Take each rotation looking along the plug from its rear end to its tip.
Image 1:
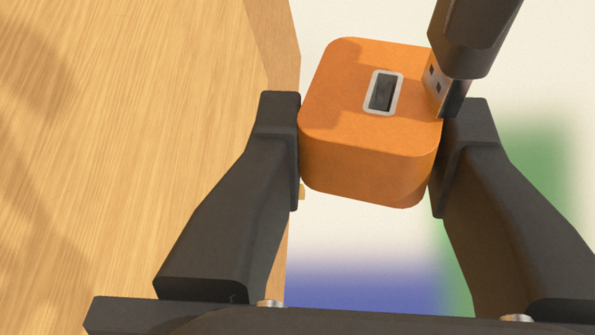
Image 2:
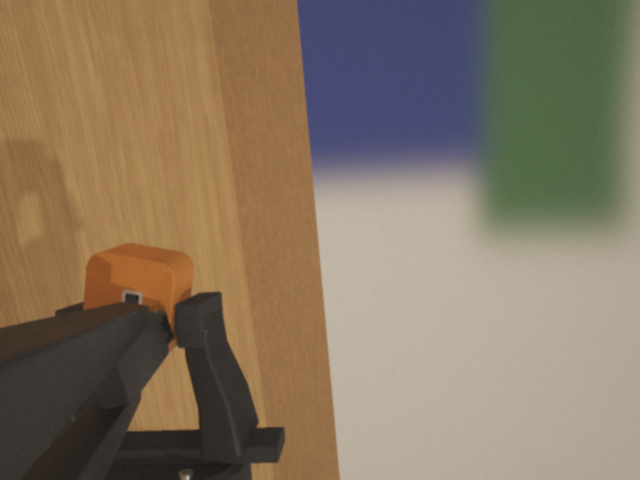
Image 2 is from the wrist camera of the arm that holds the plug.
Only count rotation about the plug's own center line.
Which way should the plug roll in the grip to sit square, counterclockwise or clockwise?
Clockwise
